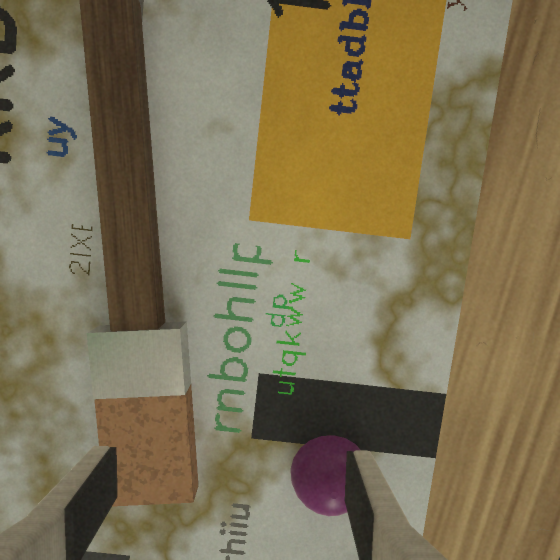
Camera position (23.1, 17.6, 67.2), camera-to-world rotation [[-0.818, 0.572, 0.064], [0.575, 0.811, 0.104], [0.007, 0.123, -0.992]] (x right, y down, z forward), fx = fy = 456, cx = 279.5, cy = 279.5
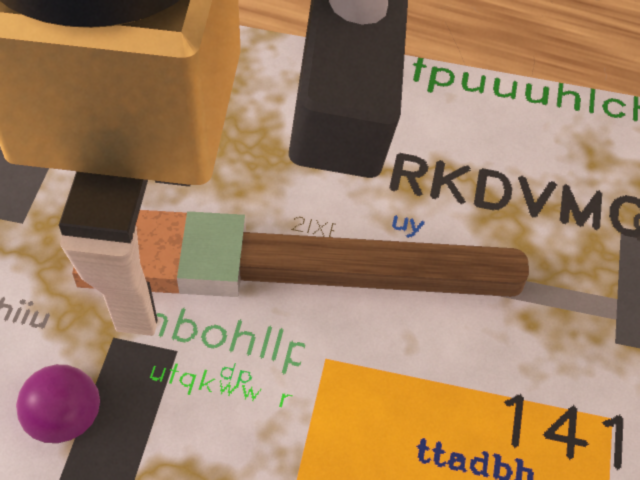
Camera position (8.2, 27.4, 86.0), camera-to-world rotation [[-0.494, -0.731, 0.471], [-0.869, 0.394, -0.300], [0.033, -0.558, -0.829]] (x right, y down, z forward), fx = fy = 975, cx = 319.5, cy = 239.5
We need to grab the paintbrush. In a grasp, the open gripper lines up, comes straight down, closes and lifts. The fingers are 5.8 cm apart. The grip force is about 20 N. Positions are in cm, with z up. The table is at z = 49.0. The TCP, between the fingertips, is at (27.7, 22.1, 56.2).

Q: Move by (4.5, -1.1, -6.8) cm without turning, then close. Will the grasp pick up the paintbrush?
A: Yes

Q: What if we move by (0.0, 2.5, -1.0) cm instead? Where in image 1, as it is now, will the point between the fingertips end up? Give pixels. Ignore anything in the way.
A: (287, 521)

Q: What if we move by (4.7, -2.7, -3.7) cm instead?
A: (82, 428)

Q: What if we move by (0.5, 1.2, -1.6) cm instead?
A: (248, 484)

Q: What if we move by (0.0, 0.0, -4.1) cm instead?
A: (243, 408)

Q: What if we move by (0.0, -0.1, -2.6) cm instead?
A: (238, 426)

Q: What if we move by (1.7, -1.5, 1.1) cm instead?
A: (131, 489)

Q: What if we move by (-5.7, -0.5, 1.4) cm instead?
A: (427, 345)

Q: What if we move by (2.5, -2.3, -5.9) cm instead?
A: (158, 379)
